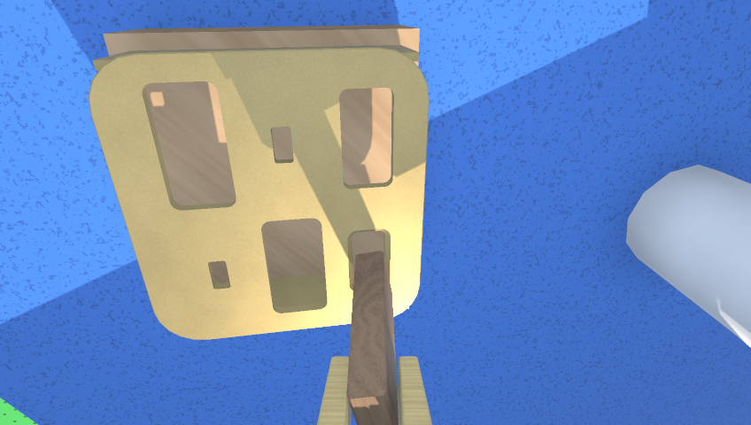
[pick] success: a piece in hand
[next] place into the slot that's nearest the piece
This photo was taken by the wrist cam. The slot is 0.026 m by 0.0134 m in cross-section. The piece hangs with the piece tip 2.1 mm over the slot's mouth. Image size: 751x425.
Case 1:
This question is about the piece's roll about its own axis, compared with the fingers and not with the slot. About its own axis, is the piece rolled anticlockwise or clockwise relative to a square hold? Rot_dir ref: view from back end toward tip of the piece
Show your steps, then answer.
Across its tip, its midline runs from (363, 275) to (385, 271)
Square in the fingers, that would run from (362, 273) to (385, 273)
So it's rolled about 10° anticlockwise
Answer: Anticlockwise
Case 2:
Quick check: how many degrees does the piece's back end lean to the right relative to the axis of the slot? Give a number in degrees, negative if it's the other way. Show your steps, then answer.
Tip at (374, 273)
50 mm back along its center line: (374, 383)
If it were straight, that would be at (398, 369)
The difference has a component of 27.5 px to the left
At about 3.28 px/mm, that's 27.5 / 3.28 = 8.4 mm
Its back end leans asin(8.4 / 50) = 10° that way, so its tip points to the right
Answer: -10
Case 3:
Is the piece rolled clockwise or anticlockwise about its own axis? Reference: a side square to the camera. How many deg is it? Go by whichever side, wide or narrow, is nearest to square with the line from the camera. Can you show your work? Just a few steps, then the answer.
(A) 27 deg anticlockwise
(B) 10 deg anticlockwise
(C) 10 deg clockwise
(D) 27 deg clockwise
Across its tip, its midline runs from (363, 275) to (385, 271)
Square to the camera, that would run from (362, 273) to (385, 273)
So it's rolled about 10° anticlockwise
Answer: B
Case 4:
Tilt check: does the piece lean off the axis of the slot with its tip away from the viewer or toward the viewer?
Toward
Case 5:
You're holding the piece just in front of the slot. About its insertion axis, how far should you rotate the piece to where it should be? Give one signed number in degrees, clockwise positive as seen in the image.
+10°
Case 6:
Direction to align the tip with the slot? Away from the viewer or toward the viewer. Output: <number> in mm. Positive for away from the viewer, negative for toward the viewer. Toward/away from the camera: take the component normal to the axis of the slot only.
-4.9
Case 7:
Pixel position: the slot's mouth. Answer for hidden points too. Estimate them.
(369, 261)
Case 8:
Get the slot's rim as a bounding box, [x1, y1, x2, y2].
[352, 232, 385, 288]
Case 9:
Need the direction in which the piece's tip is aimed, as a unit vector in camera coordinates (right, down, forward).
[0.00, -0.54, 0.84]
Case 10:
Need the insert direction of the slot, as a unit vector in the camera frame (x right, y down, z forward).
[-0.15, -0.44, 0.89]
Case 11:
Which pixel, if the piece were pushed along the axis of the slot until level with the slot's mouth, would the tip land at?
(373, 270)
